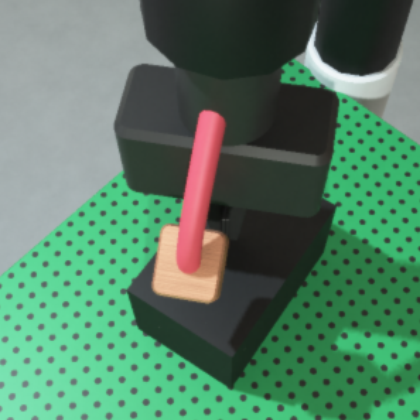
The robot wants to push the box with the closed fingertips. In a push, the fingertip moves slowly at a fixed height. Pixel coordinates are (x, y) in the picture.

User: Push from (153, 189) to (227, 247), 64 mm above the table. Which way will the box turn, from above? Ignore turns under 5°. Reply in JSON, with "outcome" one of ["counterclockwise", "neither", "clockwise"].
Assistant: {"outcome": "neither"}

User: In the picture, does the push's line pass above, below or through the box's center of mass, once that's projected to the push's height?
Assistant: Through it

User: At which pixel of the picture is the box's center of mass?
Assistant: (234, 269)
